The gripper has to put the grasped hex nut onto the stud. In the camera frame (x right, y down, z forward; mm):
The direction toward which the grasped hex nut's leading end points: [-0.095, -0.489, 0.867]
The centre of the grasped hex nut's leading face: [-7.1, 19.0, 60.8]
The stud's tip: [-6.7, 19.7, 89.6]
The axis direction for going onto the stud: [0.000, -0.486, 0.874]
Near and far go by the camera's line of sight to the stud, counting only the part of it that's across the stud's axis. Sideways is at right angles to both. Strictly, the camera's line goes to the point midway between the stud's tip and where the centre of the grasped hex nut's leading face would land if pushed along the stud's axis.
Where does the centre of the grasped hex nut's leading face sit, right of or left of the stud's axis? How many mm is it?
left, 2.2 mm
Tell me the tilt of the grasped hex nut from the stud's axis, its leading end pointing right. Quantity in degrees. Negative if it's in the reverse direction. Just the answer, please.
-5
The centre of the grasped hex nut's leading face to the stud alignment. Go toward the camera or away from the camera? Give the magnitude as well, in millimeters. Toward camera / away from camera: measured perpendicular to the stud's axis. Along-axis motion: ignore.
away, 14.5 mm
